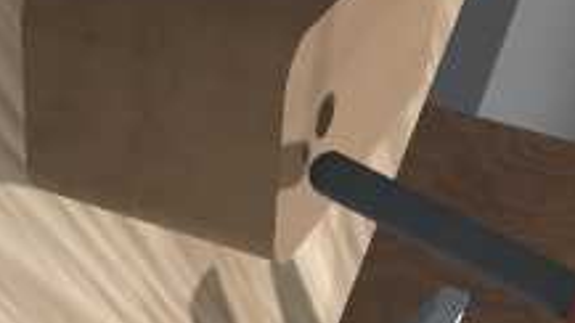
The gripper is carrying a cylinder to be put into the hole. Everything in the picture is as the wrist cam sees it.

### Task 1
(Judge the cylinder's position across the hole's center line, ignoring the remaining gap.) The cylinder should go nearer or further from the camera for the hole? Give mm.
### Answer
Further, 2.2 mm.

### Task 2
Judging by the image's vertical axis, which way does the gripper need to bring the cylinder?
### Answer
Up

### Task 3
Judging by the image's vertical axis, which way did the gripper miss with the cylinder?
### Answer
Down

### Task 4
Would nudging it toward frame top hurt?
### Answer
No

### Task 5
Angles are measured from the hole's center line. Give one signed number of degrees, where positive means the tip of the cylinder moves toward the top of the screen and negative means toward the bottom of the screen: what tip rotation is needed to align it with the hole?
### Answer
-11
